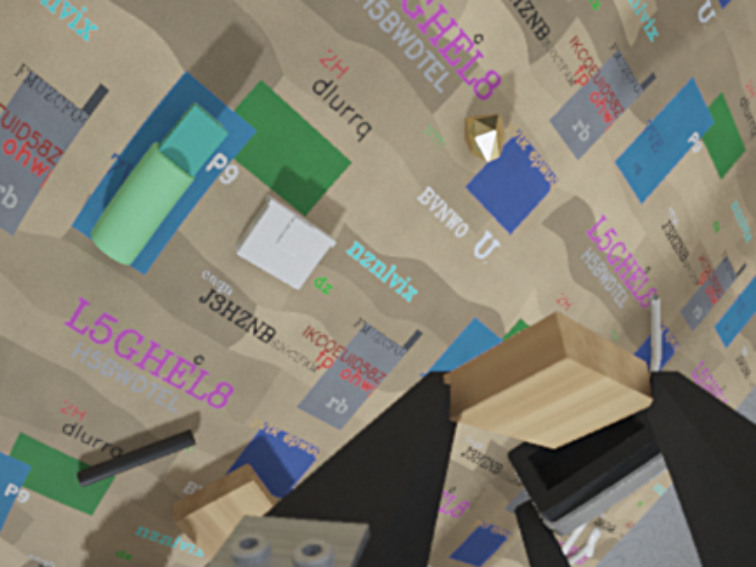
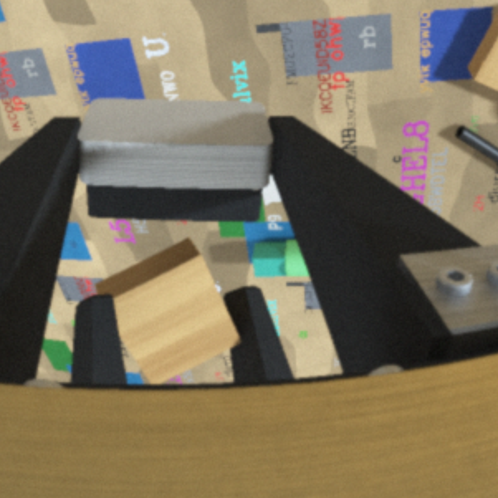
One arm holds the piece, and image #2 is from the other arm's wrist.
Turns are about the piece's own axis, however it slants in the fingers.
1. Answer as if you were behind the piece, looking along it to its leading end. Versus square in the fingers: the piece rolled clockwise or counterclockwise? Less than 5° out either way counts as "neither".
Counterclockwise
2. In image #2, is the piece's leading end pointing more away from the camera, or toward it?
Toward
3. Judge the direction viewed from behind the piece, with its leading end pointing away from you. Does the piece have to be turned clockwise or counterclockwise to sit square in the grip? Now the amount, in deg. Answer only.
Clockwise, 14°
